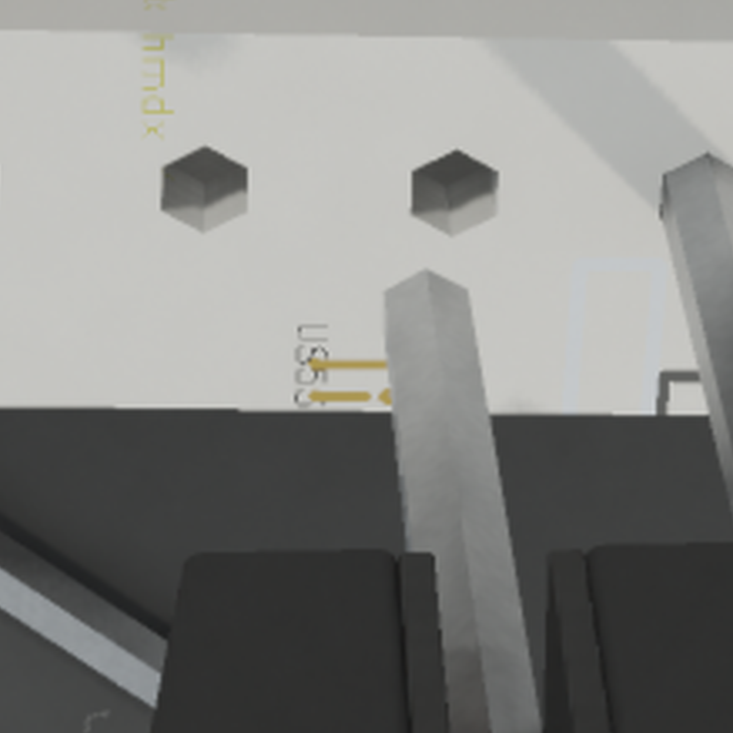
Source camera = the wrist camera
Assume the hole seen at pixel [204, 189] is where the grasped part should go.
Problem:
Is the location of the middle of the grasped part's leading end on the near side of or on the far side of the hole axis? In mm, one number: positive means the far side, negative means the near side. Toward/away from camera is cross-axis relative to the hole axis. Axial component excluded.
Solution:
+3
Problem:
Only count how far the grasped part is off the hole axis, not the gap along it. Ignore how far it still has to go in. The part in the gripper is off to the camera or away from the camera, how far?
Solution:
Away from the camera, 3 mm.
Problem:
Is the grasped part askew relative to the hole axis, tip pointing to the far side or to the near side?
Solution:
far side
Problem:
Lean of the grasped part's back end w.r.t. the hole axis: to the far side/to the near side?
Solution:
near side
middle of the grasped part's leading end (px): [425, 310]
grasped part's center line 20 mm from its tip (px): [447, 471]
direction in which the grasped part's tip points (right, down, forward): [-0.02, -0.39, 0.92]
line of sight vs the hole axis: 27°
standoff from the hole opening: 9 mm
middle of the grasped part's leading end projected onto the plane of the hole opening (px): [417, 231]
